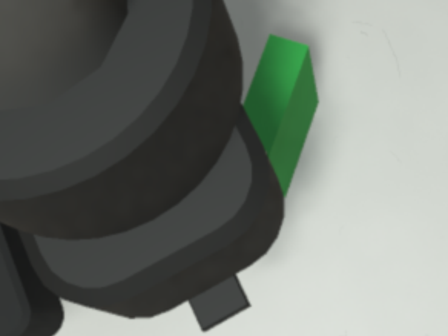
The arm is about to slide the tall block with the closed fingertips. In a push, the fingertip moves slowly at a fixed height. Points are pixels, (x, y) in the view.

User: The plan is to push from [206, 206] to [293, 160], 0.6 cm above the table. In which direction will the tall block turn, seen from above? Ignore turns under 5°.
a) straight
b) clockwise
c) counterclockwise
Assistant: c
